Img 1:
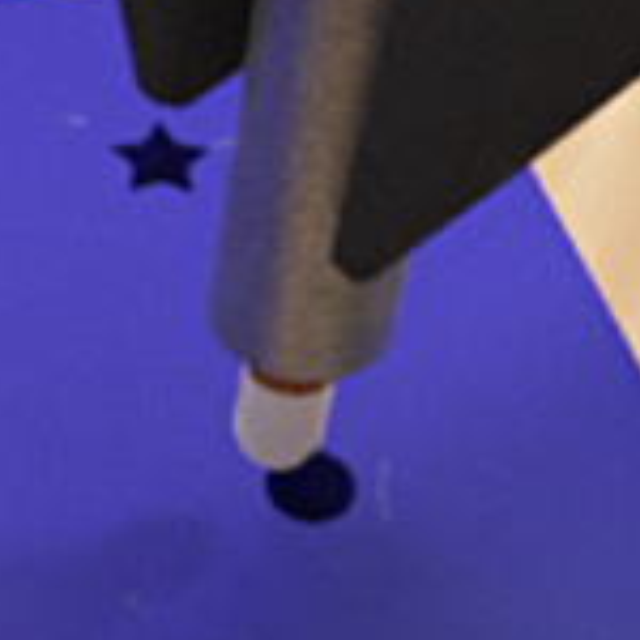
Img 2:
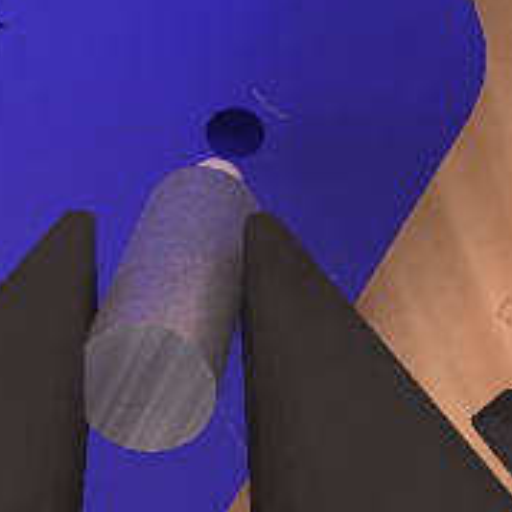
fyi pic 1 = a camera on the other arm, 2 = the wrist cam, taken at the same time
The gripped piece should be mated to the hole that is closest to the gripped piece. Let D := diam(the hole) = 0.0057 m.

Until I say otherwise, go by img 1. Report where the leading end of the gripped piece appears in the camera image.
[274, 446]
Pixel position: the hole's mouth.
[310, 485]
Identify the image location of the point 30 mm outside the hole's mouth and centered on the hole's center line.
[404, 126]
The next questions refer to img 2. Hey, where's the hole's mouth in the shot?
[235, 133]
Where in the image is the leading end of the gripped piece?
[218, 179]
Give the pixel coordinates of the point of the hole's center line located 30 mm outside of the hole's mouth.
[229, 308]
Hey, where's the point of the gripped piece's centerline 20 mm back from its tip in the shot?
[185, 270]
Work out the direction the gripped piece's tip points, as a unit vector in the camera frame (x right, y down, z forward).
[0.17, -0.35, 0.92]
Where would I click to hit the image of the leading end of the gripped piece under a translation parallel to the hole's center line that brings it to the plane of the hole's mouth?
[219, 156]
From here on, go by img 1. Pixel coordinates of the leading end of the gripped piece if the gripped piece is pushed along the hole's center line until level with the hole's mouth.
[263, 492]
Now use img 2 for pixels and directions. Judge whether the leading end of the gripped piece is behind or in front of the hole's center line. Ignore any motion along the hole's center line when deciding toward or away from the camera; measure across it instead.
behind
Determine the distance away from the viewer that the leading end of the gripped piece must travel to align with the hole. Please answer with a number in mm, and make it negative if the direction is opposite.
-2.6
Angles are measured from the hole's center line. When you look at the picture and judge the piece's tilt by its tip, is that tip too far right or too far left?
The tip is too far right.
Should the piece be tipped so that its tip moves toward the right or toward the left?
Its tip should move toward the left.
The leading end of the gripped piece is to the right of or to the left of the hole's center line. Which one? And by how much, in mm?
1.5 mm left
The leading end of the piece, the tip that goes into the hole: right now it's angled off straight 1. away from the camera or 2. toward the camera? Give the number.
1
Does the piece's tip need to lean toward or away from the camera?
It needs to lean toward the camera.
